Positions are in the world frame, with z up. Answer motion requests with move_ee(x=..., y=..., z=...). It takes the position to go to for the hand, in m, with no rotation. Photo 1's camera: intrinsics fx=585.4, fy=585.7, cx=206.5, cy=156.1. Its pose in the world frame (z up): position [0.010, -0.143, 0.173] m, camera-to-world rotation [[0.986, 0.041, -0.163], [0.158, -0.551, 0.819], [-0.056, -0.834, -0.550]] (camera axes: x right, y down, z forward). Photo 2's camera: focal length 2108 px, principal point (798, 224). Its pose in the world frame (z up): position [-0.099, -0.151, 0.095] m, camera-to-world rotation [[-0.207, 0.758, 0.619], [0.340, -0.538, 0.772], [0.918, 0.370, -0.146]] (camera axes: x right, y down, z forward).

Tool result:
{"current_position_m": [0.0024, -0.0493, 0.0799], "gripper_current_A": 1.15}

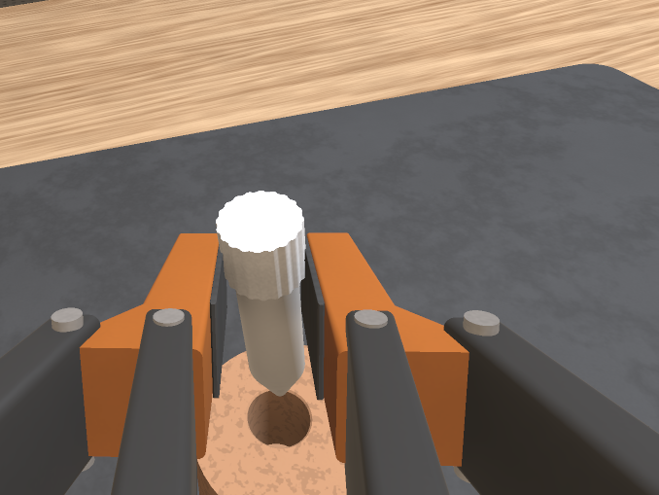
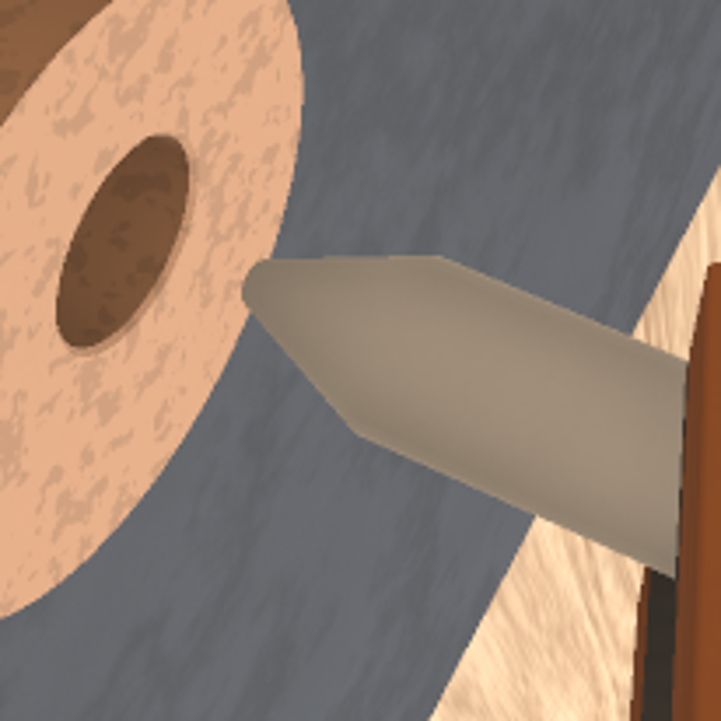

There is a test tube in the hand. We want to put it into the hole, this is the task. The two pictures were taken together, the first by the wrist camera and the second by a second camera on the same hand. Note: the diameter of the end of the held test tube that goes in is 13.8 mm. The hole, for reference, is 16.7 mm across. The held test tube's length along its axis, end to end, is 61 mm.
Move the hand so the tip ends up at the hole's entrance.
move_ee(x=0.0022, y=-0.0508, z=0.0705)
